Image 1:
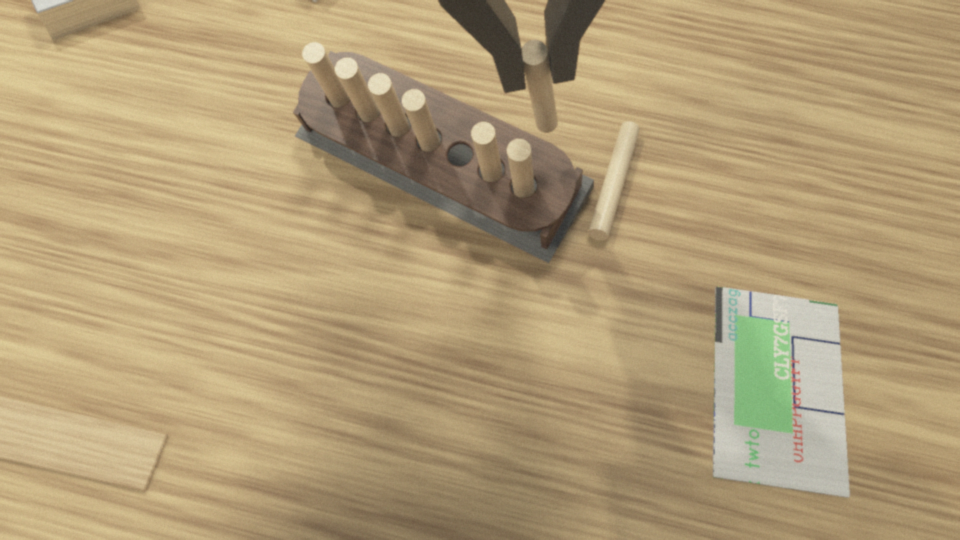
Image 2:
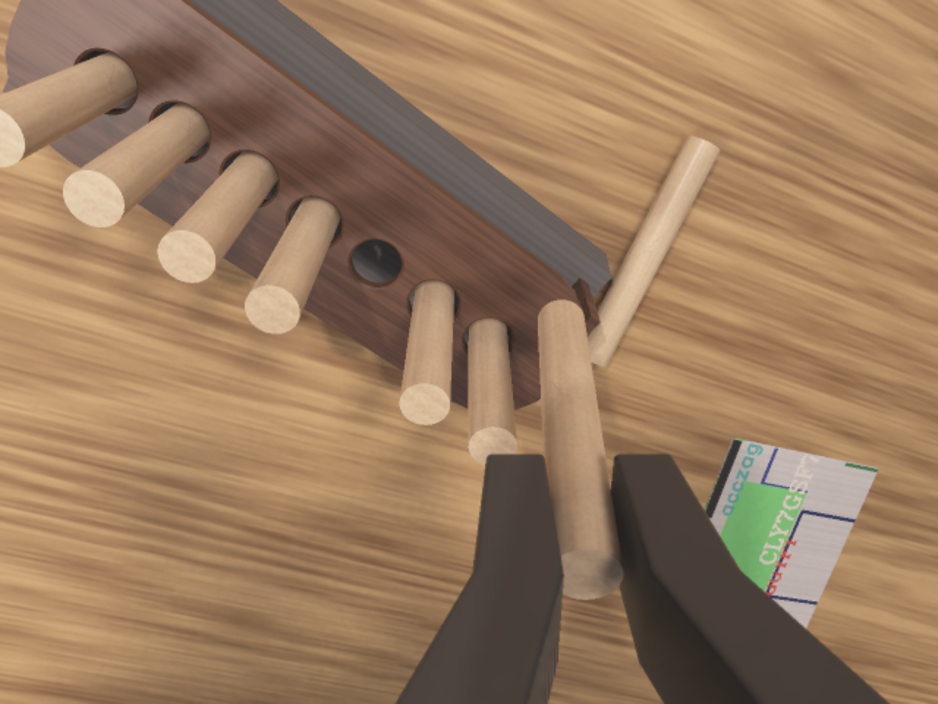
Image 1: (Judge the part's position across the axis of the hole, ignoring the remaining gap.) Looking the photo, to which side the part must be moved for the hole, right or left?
Left

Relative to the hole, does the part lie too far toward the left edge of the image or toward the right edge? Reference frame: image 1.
It lies too far toward the right edge.

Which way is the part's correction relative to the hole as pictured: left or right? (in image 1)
Left

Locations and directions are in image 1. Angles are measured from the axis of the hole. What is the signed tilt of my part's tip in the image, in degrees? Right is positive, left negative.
3°

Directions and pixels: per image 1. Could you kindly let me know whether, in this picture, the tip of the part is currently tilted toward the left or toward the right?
The tip is tilted toward the right.

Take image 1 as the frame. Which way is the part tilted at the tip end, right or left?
Right
